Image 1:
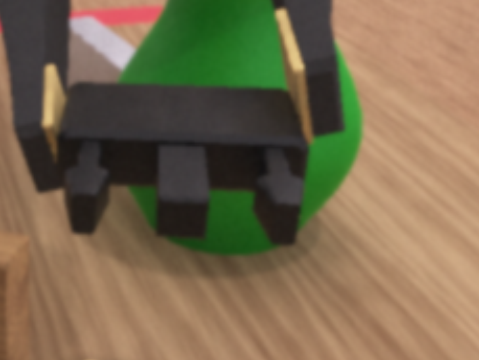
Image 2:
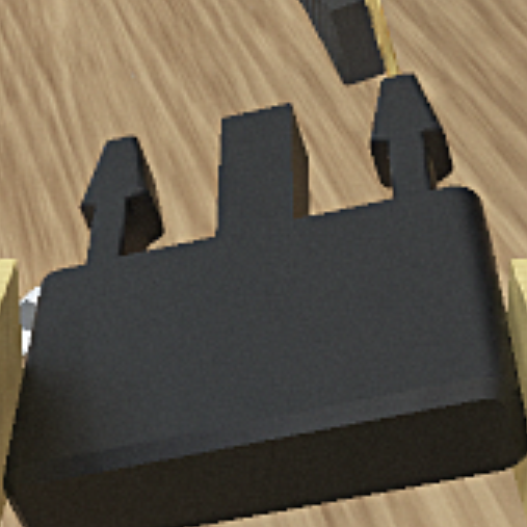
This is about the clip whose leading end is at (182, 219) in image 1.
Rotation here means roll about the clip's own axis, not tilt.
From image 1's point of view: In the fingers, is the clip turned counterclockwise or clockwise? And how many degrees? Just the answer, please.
16 degrees clockwise

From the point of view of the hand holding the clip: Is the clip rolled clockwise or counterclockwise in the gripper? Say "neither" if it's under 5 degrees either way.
Counterclockwise

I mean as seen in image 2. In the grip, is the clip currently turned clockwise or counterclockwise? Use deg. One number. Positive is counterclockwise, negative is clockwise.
16
